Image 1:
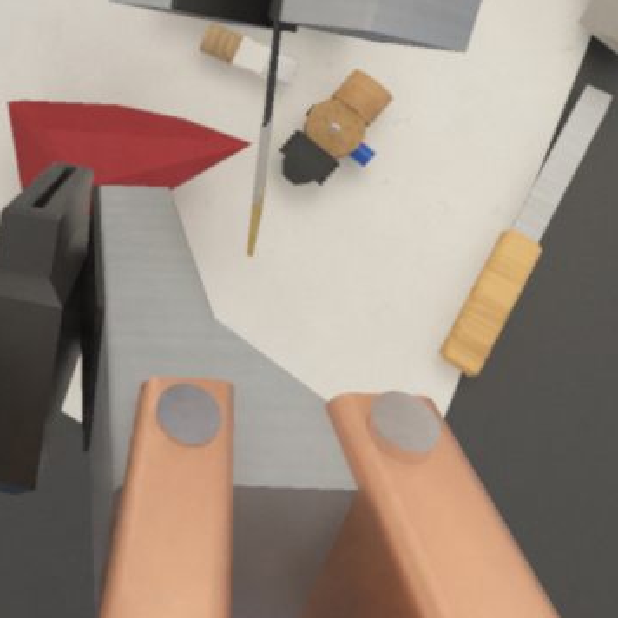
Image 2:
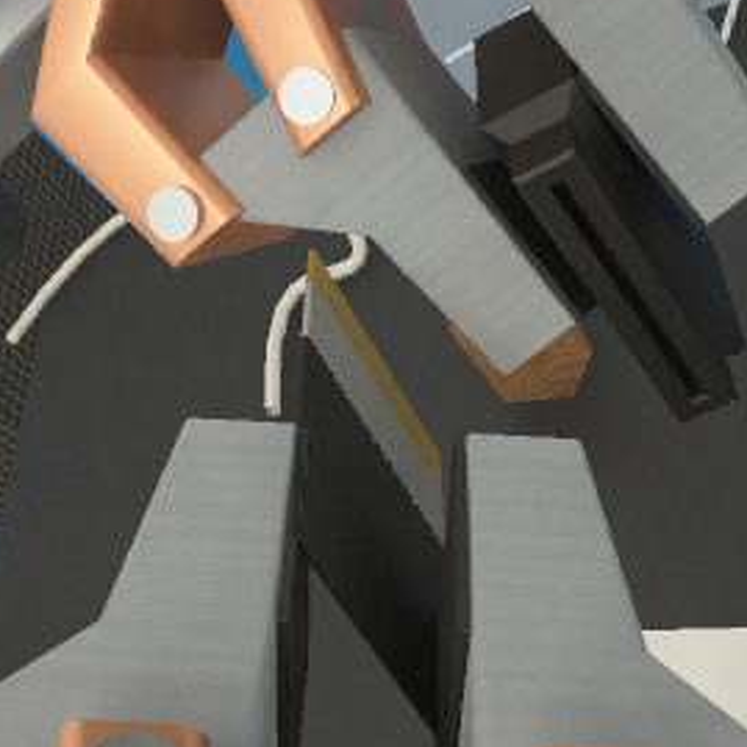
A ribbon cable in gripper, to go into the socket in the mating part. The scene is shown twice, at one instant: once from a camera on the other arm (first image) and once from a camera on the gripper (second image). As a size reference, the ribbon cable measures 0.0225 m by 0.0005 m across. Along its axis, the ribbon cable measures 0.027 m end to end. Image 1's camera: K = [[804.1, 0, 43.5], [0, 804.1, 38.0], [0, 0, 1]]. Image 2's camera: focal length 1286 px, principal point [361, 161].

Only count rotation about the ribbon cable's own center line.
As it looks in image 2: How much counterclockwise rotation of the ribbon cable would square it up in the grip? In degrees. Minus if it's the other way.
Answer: -27

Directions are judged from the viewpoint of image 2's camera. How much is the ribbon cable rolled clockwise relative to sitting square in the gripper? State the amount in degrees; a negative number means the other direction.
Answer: -27

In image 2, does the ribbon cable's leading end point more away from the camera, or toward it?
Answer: Away
